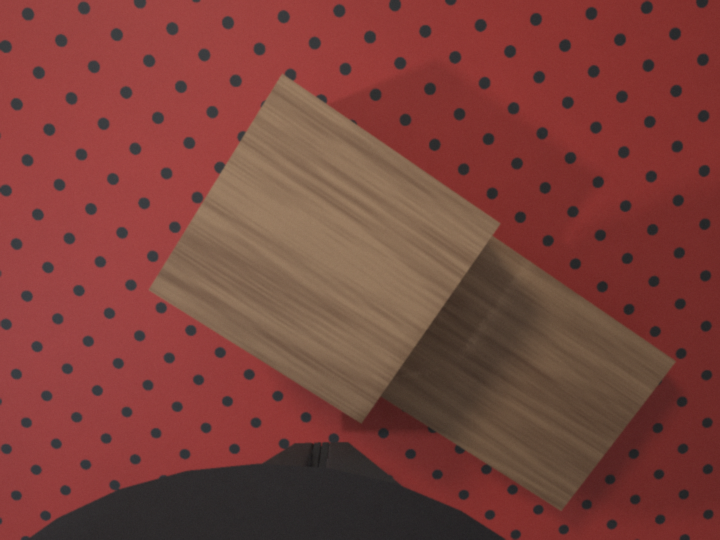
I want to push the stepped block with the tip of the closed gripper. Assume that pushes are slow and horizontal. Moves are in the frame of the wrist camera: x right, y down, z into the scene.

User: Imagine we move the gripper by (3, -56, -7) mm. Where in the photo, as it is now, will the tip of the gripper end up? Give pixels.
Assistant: (330, 248)

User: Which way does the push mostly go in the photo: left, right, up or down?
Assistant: up

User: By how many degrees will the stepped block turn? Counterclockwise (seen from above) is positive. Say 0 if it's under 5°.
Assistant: -24

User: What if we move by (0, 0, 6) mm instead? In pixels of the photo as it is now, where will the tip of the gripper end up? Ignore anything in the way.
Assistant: (323, 442)

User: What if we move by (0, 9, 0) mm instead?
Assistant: (322, 484)

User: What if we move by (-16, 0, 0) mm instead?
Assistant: (264, 451)

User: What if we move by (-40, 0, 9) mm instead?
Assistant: (189, 438)

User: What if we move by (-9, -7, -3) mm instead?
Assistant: (288, 430)

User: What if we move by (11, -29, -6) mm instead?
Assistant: (362, 349)
